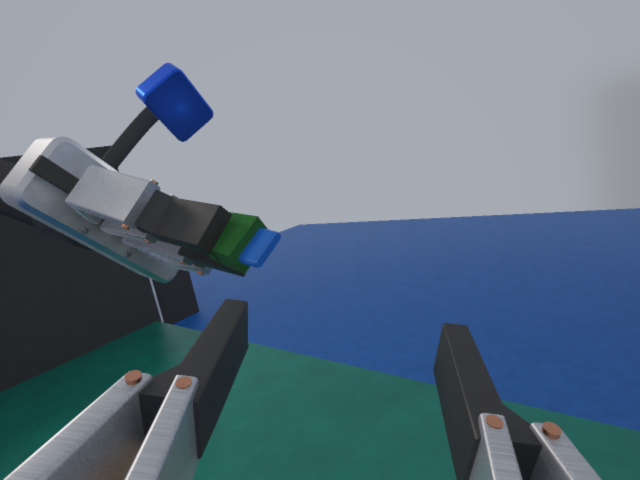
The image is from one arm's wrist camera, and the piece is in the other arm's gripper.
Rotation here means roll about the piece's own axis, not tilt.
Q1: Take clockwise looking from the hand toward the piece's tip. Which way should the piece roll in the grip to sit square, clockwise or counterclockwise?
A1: Clockwise
